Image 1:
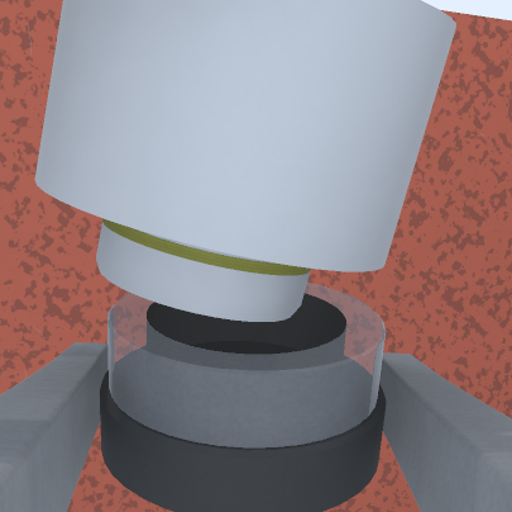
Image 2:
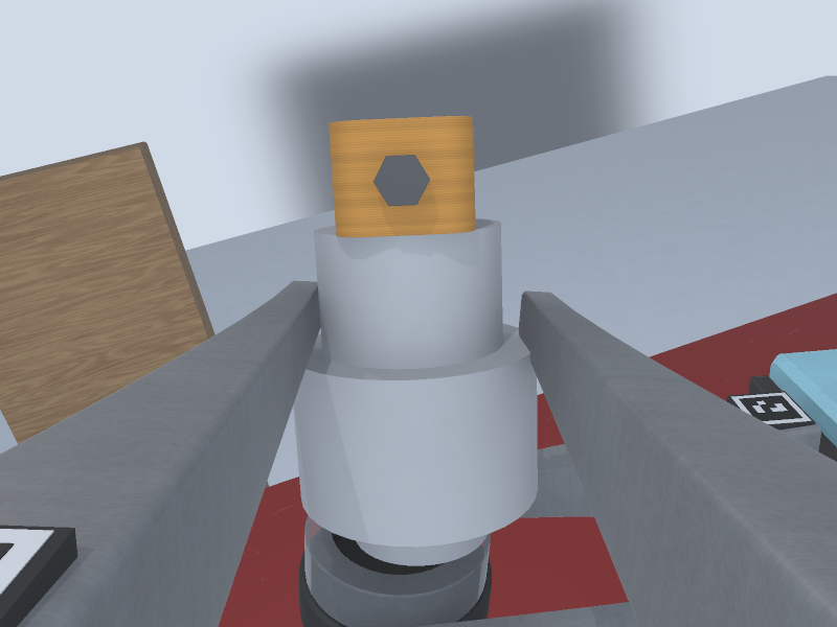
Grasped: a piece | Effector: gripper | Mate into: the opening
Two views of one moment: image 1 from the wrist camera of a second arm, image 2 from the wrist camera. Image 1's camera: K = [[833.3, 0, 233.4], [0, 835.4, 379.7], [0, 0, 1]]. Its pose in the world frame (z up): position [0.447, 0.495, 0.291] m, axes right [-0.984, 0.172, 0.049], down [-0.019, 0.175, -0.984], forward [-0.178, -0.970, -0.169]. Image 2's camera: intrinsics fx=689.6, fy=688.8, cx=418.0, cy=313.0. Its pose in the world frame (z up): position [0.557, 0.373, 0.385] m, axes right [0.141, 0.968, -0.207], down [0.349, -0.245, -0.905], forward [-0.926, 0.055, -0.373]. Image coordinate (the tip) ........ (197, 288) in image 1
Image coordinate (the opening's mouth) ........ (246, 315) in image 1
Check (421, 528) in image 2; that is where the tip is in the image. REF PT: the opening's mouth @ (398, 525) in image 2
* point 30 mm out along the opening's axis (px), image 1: (256, 119)
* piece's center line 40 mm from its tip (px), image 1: (262, 5)
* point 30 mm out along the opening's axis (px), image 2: (403, 417)
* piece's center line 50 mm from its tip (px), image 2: (411, 310)
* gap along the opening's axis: 6 mm
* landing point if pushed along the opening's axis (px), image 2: (419, 549)
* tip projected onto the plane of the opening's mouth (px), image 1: (196, 325)
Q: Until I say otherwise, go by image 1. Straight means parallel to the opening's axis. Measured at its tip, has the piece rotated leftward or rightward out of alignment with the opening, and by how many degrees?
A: Leftward, 11°
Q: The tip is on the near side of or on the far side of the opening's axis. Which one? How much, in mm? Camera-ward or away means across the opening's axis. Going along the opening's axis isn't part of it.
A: near side, 5 mm
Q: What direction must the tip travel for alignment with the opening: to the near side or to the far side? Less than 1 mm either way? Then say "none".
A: far side
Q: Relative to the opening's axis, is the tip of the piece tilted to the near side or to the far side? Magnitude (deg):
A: near side, 6°
